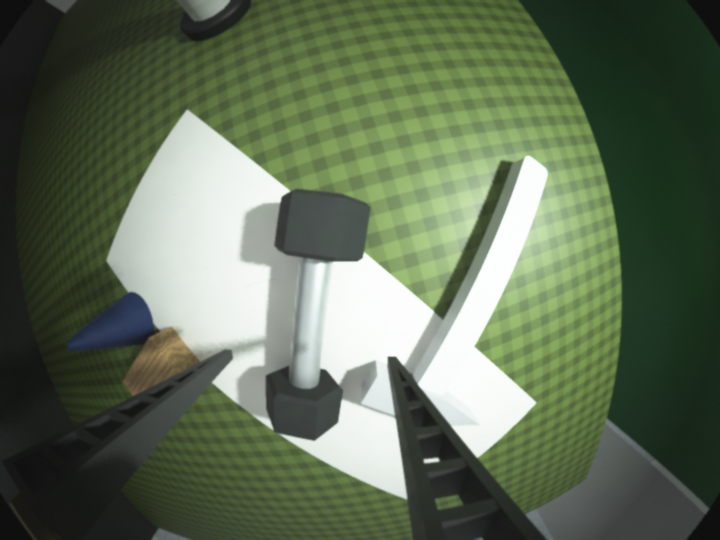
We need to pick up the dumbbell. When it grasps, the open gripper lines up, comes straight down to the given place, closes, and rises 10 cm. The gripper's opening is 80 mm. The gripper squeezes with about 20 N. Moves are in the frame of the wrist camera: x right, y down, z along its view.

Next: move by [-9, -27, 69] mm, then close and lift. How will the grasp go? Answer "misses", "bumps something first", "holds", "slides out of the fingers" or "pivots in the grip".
pivots in the grip

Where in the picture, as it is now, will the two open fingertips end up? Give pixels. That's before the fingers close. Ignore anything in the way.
[260, 293] and [365, 293]

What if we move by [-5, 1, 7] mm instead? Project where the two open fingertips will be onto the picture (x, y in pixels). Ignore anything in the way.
[230, 351] and [376, 358]

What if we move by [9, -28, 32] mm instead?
[265, 296] and [397, 296]

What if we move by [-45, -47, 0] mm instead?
[164, 265] and [291, 263]

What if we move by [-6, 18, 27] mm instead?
[245, 368] and [372, 374]

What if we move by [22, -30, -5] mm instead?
[264, 300] and [436, 299]

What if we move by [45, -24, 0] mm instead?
[312, 313] and [475, 310]

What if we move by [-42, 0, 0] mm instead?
[173, 345] and [300, 359]

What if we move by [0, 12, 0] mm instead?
[234, 374] and [386, 382]
